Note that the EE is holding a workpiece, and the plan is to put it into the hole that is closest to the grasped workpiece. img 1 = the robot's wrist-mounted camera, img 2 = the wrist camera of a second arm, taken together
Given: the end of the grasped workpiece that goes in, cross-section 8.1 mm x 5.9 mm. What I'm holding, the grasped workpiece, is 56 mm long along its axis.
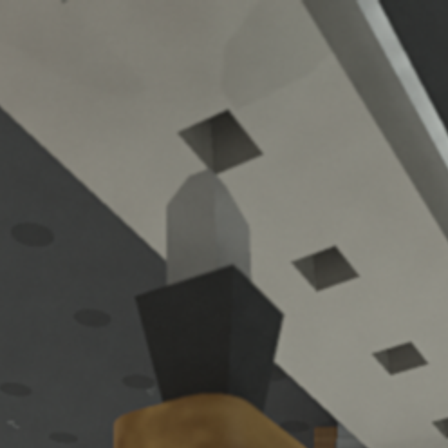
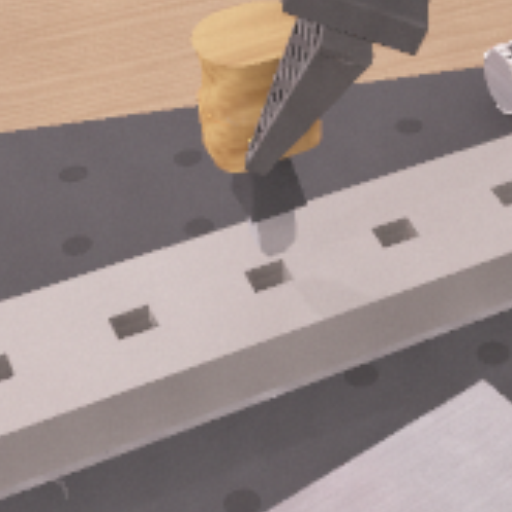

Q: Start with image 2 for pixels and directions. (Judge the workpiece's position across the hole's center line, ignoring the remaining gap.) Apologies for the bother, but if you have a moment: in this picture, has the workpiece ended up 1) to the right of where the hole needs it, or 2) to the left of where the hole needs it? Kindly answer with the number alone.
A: 1
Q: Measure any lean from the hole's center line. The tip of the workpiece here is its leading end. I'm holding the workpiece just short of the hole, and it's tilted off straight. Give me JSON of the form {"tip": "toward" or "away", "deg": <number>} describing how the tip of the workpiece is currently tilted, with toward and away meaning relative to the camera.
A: {"tip": "toward", "deg": 2}
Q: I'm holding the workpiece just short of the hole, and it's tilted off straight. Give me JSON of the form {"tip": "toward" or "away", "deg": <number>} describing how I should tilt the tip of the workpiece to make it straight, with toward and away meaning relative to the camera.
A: {"tip": "away", "deg": 2}
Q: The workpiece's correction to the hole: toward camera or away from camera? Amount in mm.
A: Toward camera, 2 mm.
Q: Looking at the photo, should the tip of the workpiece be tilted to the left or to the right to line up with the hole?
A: To the left.
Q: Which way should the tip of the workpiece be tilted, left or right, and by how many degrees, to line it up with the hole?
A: Left, 2 degrees
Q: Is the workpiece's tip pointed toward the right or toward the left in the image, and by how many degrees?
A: Toward the right, 2°
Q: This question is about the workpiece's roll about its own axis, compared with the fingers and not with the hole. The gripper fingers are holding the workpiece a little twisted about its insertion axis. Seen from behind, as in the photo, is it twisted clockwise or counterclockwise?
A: Counterclockwise
